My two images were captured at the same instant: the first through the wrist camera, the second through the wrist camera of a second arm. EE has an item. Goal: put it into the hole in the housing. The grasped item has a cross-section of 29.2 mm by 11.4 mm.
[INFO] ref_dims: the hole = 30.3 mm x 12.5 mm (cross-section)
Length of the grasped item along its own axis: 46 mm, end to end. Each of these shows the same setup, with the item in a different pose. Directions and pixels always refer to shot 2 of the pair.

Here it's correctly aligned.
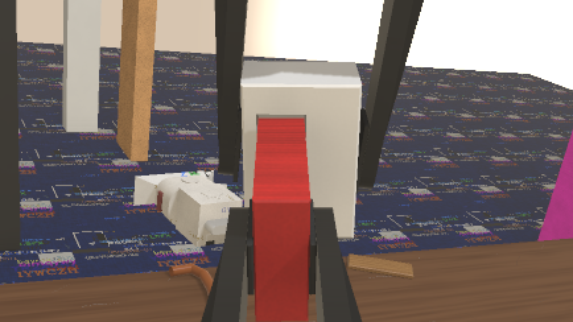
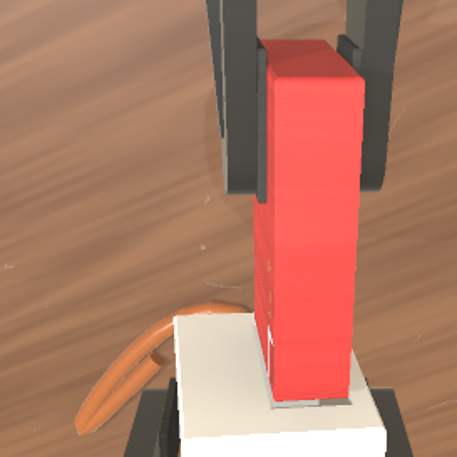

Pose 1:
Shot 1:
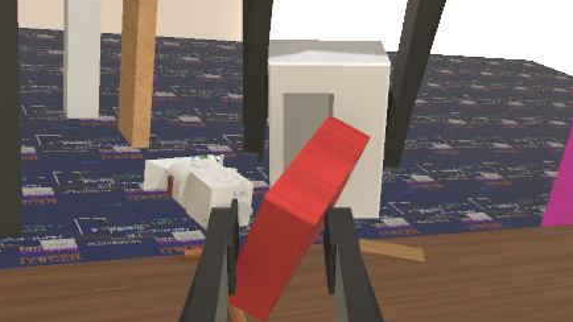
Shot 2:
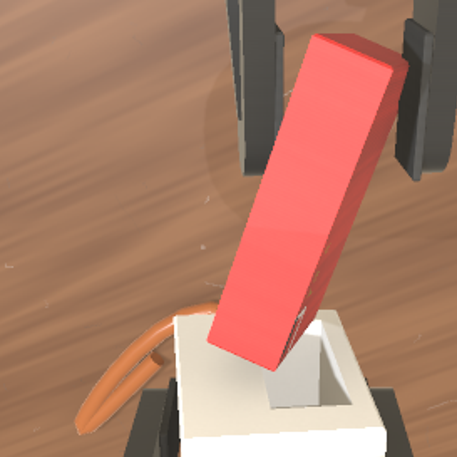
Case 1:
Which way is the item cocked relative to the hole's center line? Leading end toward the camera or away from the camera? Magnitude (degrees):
toward, 3 degrees
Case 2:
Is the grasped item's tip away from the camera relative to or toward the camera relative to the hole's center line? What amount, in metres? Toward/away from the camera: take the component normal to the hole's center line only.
away, 0.004 m
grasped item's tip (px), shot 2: (264, 330)
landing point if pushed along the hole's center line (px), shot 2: (264, 350)
